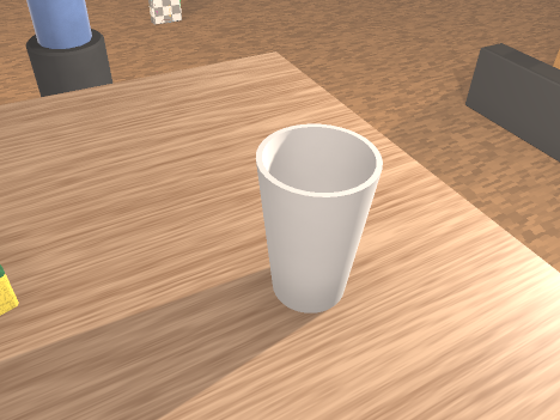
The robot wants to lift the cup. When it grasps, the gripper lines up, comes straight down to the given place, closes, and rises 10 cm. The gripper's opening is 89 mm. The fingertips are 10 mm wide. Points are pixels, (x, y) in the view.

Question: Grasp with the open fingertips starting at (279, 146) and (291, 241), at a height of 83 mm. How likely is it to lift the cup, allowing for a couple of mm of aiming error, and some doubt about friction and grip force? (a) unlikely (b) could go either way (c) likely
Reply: b
